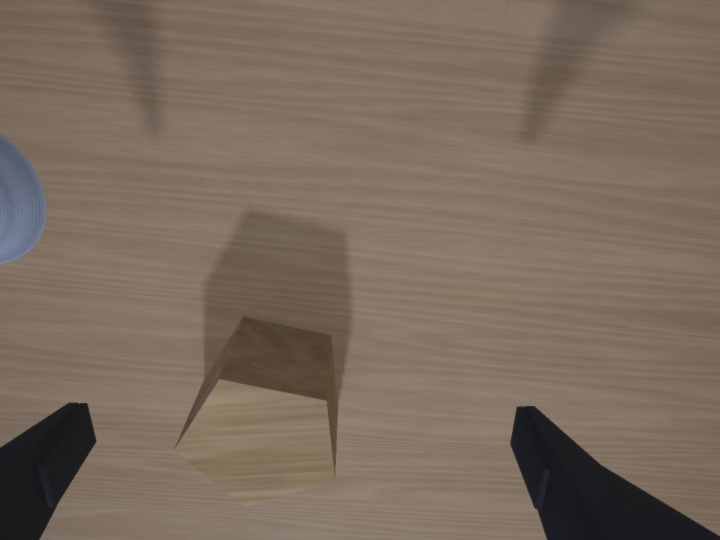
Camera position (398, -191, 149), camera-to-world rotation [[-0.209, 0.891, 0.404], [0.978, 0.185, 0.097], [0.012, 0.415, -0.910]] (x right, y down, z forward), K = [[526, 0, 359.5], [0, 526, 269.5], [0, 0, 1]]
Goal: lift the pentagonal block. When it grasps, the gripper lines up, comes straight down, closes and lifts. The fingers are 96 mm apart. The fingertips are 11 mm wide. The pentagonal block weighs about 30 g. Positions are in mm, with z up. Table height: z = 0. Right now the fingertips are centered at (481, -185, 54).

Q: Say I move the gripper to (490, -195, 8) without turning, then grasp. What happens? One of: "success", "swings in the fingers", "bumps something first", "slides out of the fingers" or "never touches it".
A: success
